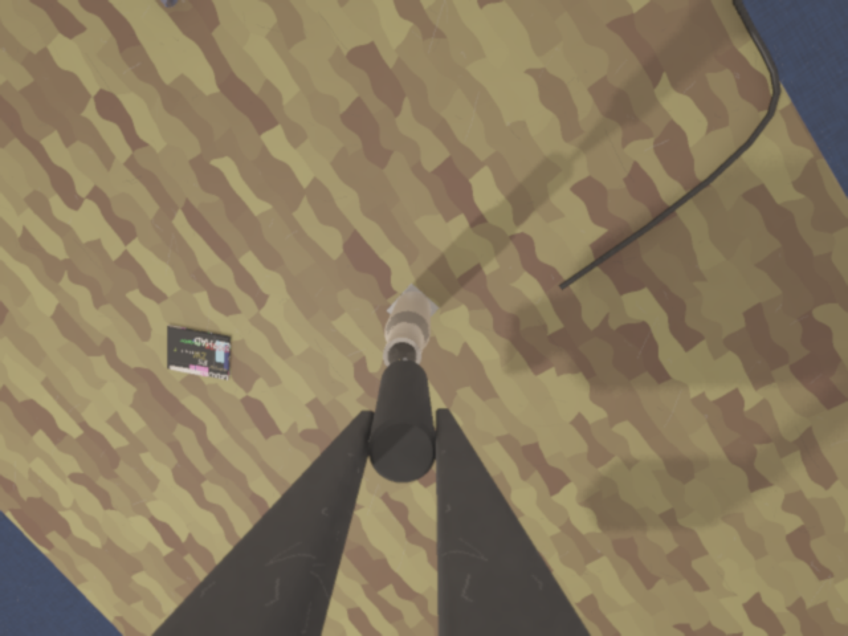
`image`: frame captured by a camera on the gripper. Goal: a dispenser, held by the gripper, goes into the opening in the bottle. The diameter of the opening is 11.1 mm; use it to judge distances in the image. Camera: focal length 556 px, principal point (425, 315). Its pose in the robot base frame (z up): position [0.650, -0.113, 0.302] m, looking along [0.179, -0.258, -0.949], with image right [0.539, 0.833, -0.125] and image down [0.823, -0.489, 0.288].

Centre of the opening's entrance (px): (402, 356)
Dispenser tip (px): (404, 360)
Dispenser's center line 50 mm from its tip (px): (403, 401)
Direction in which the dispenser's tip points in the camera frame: [-0.03, -0.14, 0.99]
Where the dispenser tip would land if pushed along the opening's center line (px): (405, 358)
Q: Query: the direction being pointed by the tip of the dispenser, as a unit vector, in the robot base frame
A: [0.04, -0.21, -0.98]
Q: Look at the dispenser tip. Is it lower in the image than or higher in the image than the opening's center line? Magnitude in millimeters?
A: Lower, 1 mm
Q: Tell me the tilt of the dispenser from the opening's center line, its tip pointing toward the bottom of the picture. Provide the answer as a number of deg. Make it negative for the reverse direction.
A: 1
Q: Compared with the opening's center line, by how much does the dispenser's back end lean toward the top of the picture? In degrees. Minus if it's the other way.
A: 1
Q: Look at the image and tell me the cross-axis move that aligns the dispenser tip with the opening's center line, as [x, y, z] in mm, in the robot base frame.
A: [-1.3, -0.6, 0.0]
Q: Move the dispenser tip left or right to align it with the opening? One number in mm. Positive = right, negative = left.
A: -1
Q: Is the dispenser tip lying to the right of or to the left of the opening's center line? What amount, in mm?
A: Right, 1 mm
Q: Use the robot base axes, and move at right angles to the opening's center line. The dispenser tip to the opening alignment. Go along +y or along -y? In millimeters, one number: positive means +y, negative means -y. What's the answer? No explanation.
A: -1
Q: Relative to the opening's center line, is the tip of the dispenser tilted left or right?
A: Left
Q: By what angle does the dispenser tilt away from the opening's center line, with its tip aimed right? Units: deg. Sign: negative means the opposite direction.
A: -3
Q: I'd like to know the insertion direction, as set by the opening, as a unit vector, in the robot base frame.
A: [0.05, -0.16, -0.99]
